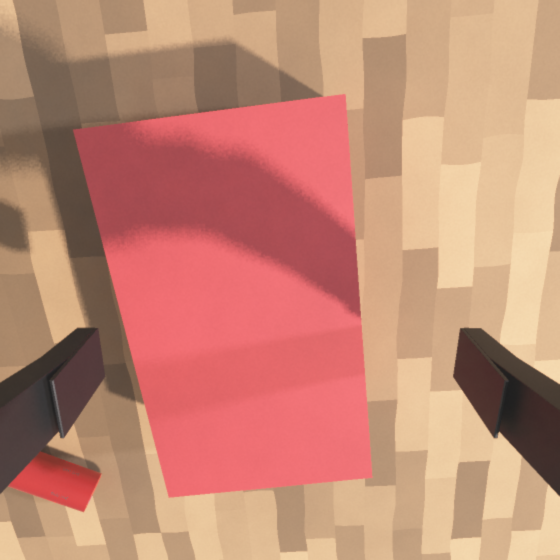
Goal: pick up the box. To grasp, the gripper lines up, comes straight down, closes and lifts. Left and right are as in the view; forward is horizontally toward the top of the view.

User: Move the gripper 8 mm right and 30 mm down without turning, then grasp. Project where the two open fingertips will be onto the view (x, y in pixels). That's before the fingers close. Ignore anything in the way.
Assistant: (159, 308) and (449, 308)

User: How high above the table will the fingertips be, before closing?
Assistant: 23 mm

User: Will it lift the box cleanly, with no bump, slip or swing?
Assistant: No

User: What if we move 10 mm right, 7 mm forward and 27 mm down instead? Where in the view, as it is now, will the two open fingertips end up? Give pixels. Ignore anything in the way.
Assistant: (159, 291) and (459, 291)

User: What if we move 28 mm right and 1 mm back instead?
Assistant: (204, 356) and (556, 356)

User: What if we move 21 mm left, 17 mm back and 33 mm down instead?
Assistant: (81, 350) and (354, 351)

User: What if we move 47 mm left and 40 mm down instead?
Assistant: (9, 297) and (281, 297)
